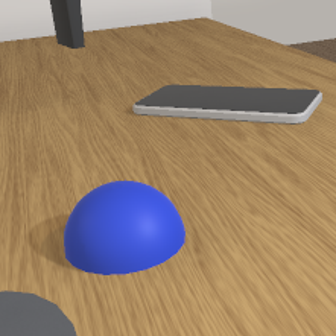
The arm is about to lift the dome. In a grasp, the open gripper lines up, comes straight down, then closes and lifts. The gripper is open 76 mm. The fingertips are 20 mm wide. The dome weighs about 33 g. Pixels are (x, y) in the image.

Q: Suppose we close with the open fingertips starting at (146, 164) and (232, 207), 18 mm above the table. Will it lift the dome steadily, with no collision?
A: No
